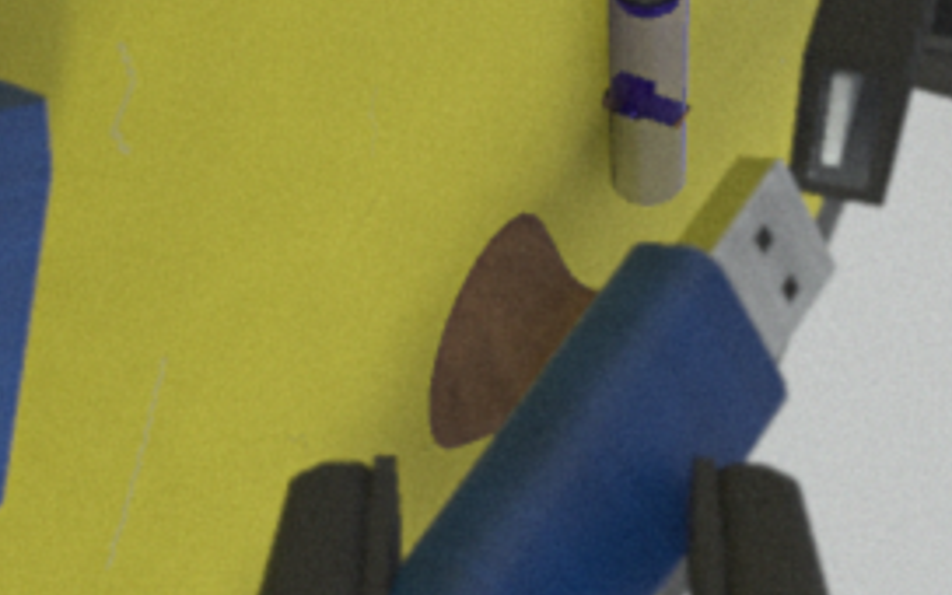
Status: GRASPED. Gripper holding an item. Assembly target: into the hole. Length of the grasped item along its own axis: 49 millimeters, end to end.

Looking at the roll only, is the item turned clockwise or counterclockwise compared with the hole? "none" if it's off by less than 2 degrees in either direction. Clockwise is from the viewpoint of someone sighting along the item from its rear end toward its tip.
counterclockwise
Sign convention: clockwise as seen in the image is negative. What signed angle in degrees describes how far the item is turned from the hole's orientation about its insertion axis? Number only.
29
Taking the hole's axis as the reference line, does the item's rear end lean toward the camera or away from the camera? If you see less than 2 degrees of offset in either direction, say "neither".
away
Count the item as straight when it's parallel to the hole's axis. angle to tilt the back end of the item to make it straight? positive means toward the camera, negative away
+8°
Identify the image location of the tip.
(789, 211)
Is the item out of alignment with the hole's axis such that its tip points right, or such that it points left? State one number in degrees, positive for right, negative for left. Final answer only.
16
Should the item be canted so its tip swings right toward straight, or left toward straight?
Left
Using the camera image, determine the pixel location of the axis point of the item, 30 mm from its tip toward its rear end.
(591, 497)
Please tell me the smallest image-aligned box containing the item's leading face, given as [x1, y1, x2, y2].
[736, 153, 840, 267]
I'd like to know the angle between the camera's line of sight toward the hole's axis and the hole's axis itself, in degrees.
44 degrees
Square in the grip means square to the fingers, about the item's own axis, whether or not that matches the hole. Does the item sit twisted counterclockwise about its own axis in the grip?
yes
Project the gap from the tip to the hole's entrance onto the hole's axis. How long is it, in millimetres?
9.9 mm
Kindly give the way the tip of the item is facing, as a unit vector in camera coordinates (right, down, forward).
[0.54, -0.75, 0.38]
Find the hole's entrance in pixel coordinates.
(845, 131)
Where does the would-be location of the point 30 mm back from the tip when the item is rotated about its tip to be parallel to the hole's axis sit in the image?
(701, 512)
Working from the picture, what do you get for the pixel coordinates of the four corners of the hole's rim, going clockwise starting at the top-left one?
(823, 68), (884, 79), (865, 189), (808, 179)
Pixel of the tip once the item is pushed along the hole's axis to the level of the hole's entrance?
(814, 125)
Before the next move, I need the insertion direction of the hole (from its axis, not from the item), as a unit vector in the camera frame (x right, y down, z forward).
[0.29, -0.79, 0.55]
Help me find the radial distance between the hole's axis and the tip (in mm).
2.5 mm
